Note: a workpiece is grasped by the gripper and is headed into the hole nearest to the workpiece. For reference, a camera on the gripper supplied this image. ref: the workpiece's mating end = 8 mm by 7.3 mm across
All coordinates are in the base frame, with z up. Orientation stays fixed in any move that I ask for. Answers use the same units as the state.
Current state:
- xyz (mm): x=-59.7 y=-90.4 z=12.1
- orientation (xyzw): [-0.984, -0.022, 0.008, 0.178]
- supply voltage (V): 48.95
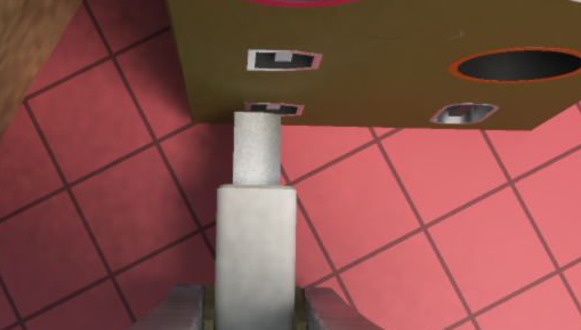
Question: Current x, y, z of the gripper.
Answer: x=-59.7 y=-90.4 z=12.1
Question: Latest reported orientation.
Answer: [-0.984, -0.022, 0.008, 0.178]
